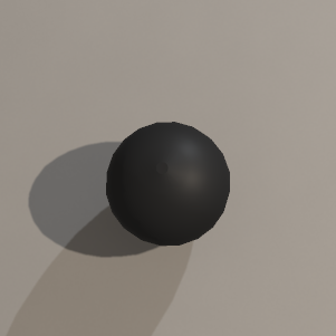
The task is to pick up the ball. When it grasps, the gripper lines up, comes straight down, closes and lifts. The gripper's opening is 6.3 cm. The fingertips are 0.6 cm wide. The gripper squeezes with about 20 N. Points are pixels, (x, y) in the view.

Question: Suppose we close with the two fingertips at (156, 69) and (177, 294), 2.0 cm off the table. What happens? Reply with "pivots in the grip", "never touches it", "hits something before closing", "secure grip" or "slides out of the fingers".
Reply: secure grip
